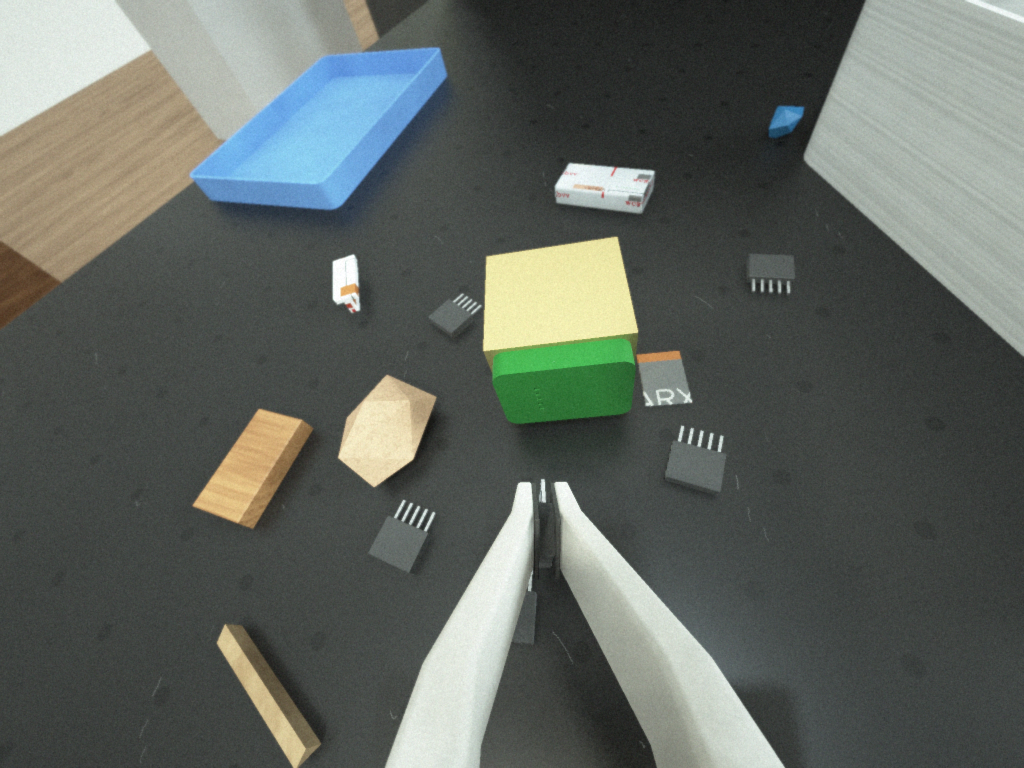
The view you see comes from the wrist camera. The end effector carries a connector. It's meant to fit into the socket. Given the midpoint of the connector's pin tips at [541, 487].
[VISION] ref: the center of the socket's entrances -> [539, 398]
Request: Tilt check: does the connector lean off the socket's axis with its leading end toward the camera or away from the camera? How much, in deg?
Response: 0.0°
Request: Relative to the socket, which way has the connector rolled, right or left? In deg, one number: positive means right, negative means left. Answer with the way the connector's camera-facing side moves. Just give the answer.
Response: 9.6
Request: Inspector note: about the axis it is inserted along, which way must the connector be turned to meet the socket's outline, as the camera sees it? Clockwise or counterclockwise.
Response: counterclockwise
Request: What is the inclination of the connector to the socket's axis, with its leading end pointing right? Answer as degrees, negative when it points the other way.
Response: 0.0
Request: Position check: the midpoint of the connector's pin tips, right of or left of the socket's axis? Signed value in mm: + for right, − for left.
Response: -0.6
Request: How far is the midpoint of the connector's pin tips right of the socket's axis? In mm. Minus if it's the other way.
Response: -0.6
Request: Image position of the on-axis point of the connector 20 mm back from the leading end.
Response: [544, 553]
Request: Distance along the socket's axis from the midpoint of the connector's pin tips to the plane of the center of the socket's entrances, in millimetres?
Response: 33.6 mm
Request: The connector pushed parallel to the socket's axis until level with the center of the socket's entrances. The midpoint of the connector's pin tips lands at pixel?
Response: [537, 398]
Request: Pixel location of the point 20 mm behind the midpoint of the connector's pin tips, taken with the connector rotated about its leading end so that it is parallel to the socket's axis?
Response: [544, 553]
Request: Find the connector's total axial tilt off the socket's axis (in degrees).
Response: 0.0°
